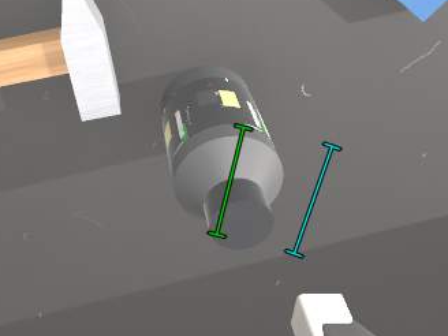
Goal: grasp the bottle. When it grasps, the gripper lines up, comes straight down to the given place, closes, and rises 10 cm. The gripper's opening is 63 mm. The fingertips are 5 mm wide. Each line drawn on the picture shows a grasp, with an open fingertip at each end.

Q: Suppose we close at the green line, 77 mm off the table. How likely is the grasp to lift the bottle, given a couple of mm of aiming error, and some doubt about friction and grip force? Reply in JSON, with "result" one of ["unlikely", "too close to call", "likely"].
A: {"result": "likely"}
